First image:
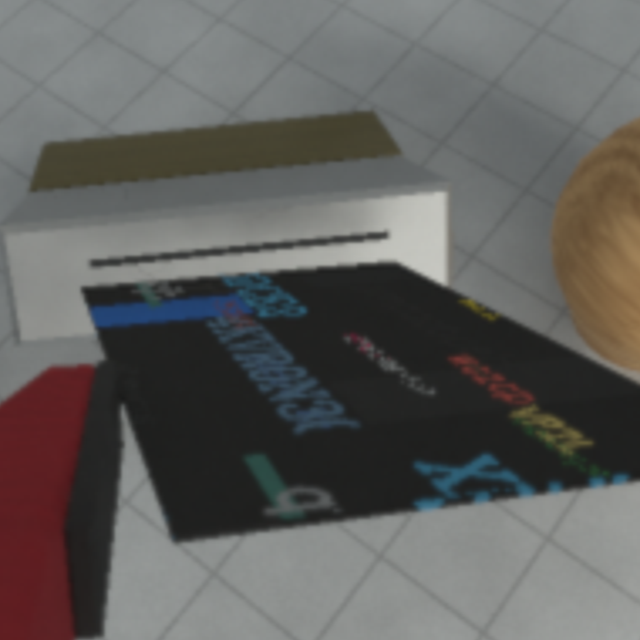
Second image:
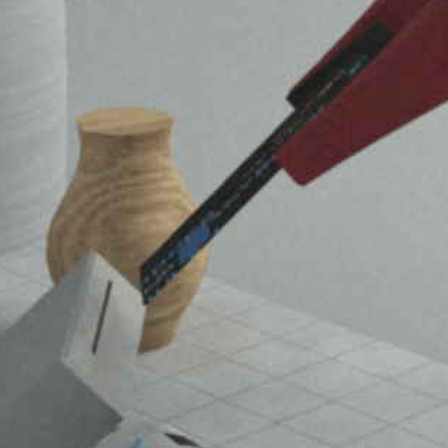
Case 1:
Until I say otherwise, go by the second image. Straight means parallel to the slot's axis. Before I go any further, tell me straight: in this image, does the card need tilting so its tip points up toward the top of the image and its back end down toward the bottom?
Yes
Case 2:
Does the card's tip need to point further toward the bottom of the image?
No
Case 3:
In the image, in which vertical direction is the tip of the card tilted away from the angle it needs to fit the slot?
Down
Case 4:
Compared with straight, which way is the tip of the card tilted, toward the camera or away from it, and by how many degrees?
Toward the camera, 10°
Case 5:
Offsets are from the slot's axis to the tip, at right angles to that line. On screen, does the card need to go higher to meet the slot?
Yes
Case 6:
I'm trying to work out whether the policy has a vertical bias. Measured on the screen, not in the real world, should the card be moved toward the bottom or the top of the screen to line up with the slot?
Top
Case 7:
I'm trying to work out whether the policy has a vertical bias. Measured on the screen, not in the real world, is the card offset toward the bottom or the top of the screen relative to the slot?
Bottom
